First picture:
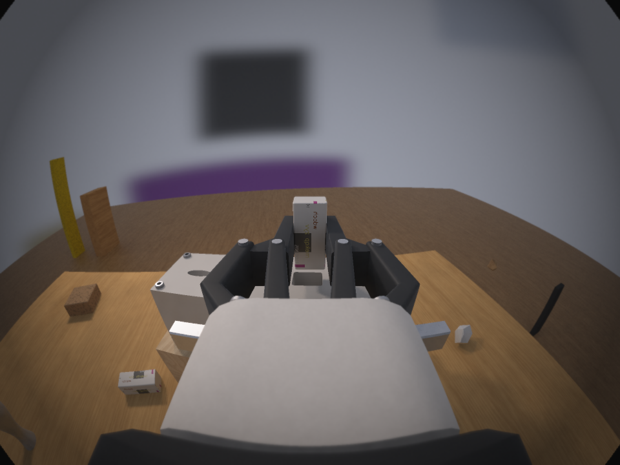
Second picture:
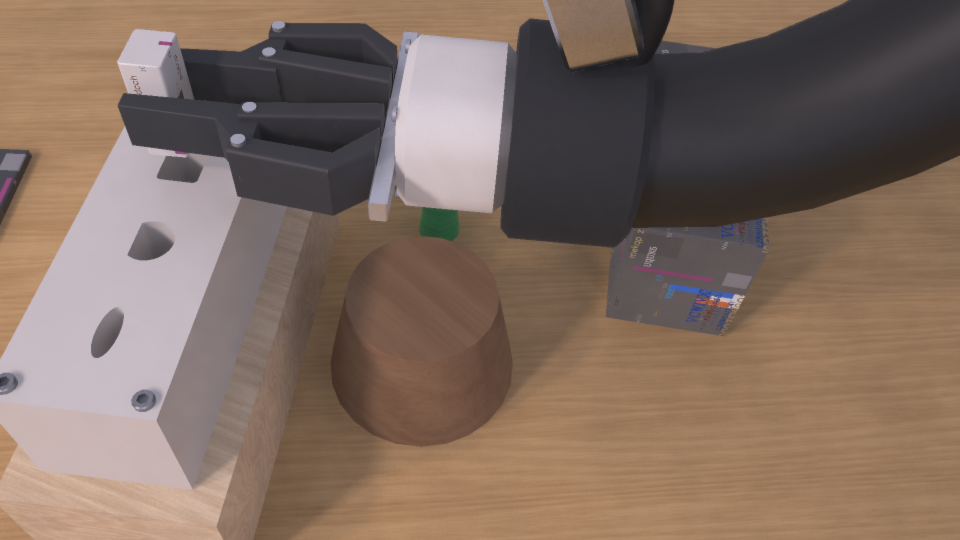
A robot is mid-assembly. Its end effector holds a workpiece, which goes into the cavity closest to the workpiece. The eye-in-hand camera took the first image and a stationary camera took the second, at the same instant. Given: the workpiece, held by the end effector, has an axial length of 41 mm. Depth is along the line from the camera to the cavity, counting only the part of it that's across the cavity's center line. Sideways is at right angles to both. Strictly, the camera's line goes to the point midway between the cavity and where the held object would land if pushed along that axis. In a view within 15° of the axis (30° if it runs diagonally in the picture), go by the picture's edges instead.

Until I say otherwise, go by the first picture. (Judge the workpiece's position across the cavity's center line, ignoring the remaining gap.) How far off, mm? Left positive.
-1.6 mm

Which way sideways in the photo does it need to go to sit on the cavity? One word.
left

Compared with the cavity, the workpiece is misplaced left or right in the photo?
Right

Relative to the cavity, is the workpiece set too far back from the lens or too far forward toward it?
Too far back from the lens, 1.2 mm.

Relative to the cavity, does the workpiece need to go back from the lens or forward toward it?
Forward toward the lens, 1.2 mm.

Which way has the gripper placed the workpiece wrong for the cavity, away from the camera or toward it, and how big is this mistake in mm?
Away from the camera, 1.2 mm.
